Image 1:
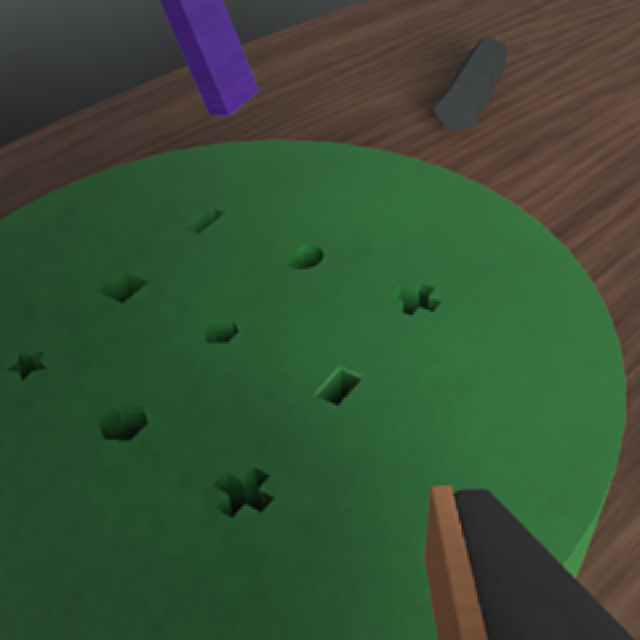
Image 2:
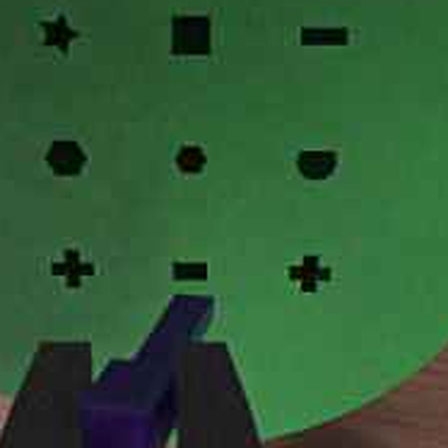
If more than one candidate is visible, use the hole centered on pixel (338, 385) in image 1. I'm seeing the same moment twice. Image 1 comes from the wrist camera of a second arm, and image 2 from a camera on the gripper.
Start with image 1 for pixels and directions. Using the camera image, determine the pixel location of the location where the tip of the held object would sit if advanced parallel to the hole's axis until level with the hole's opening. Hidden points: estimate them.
(266, 338)
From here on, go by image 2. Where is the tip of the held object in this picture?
(194, 305)
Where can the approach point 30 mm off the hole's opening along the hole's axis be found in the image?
(183, 338)
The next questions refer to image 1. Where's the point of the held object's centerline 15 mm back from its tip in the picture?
(197, 15)
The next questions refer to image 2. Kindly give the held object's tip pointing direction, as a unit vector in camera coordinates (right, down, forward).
[0.19, -0.35, 0.92]
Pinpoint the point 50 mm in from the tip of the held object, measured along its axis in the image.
(138, 402)
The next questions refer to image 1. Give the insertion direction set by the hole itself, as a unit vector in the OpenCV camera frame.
[0.06, 0.74, 0.67]
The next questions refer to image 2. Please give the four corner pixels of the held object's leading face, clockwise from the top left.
(175, 293), (214, 296), (213, 318), (175, 314)
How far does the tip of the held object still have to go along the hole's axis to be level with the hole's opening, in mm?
48.7 mm
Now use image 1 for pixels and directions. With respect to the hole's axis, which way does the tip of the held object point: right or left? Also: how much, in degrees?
right, 13.9°
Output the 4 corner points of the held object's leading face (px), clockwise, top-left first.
(209, 115), (239, 90), (258, 90), (229, 116)
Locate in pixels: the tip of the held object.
(234, 103)
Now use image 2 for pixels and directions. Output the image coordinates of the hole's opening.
(190, 271)
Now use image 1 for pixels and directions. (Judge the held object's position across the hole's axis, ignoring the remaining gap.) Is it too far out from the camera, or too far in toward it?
Too far out from the camera, 14.0 mm.
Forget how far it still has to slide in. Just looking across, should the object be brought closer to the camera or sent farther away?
closer
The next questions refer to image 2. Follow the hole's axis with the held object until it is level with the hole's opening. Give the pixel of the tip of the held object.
(204, 198)
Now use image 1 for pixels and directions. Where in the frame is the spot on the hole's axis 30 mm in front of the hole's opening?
(329, 247)
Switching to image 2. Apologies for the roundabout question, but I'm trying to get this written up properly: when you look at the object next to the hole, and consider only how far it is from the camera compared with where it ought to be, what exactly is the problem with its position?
It's too close to the camera
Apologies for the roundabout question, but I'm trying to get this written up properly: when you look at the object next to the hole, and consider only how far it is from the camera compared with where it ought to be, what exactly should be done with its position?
Move it farther from the camera
